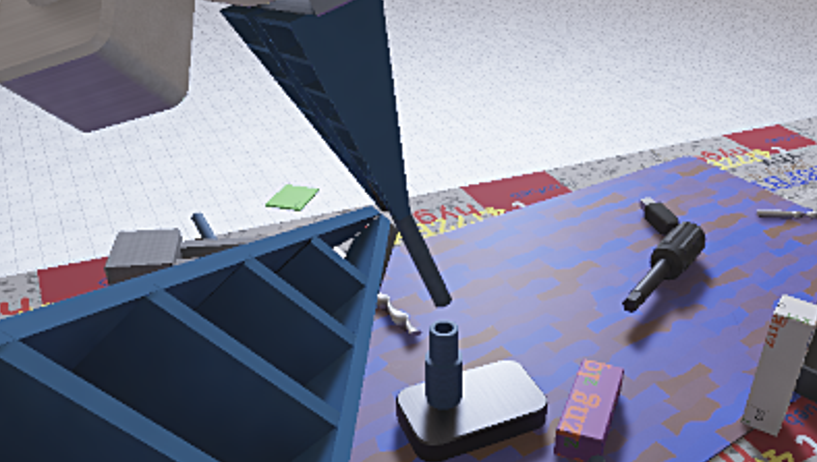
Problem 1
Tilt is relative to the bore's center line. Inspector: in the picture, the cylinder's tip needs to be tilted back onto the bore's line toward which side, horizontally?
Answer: Left
